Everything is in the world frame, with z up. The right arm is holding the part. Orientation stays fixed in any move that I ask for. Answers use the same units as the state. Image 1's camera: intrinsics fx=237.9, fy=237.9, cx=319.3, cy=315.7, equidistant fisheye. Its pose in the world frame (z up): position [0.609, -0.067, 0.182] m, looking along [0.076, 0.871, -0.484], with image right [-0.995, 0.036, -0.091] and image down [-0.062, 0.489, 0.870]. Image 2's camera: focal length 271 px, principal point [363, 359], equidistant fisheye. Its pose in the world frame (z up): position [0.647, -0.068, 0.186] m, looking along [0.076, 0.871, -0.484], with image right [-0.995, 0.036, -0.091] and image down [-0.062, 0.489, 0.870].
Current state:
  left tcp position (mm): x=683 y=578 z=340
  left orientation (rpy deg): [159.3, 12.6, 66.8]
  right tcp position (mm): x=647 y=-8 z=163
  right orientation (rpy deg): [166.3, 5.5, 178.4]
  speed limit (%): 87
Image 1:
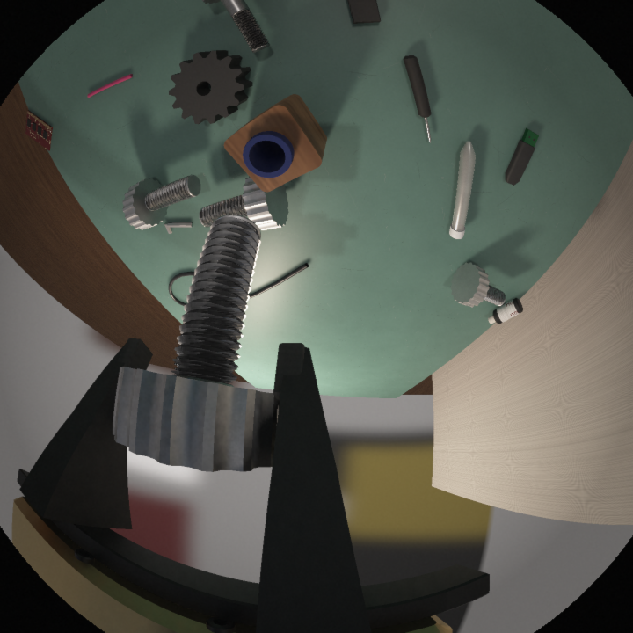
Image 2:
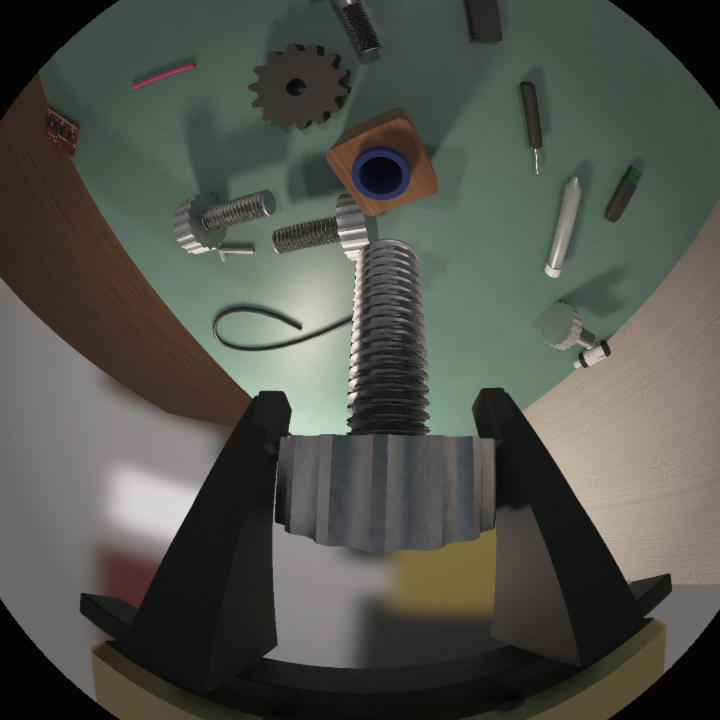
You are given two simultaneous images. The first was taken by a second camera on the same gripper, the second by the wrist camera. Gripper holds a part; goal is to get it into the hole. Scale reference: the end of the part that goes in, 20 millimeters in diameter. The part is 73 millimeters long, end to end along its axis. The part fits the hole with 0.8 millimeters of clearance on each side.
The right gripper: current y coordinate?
-8

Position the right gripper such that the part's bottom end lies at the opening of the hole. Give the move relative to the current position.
x=5 y=-2 z=-66

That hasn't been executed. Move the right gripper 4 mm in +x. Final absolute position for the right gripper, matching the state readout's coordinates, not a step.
x=651 y=-8 z=163
